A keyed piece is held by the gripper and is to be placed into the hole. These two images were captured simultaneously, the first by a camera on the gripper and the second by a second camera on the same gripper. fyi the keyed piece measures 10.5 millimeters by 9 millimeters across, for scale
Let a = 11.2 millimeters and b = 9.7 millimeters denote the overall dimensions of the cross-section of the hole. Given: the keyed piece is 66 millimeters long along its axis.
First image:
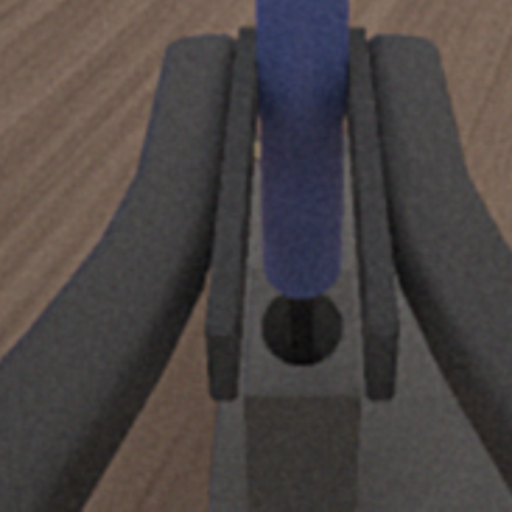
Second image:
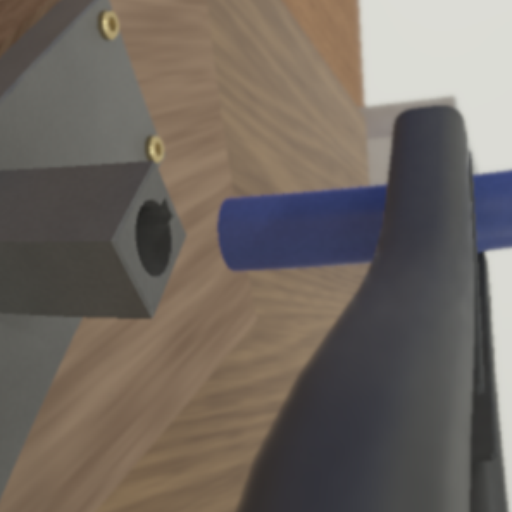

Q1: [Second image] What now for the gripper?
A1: It's lined up and straight, so guide it straight in.

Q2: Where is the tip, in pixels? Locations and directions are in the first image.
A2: (302, 261)

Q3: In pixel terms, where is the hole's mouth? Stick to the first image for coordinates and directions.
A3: (302, 324)

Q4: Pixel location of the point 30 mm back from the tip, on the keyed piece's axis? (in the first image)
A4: (302, 46)

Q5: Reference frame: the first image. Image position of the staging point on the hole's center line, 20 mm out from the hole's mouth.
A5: (302, 200)

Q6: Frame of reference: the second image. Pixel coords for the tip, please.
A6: (232, 234)

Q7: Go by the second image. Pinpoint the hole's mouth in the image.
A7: (154, 238)

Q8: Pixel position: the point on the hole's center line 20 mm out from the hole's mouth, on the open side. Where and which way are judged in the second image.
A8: (305, 229)

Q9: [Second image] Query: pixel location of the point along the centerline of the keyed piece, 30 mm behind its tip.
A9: (481, 212)

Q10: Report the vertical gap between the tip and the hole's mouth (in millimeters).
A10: 10.7 mm

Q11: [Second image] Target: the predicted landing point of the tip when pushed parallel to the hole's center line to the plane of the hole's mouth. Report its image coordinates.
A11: (154, 238)

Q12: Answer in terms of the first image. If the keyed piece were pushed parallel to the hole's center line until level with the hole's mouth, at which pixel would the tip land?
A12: (302, 324)
